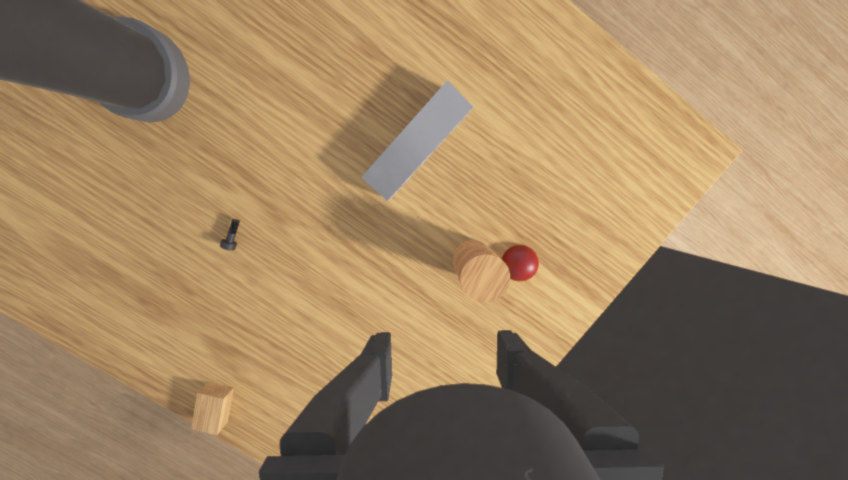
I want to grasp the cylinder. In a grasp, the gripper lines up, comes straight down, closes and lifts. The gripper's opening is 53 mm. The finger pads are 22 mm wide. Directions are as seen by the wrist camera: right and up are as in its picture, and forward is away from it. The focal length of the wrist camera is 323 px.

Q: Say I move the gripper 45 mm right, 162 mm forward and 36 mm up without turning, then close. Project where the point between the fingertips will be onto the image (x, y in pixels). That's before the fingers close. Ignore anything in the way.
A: (478, 261)

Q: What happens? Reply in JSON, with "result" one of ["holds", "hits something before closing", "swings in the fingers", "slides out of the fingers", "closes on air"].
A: {"result": "holds"}

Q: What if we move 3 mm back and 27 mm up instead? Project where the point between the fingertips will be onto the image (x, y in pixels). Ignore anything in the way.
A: (444, 302)

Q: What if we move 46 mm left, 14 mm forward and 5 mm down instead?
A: (358, 353)

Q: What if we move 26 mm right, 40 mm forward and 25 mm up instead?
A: (480, 290)

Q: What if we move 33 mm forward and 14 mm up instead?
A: (440, 311)

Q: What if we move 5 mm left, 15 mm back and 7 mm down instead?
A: (436, 380)

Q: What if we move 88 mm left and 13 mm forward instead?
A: (282, 344)

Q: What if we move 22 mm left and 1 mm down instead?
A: (400, 355)

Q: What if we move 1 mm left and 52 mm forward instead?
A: (437, 325)
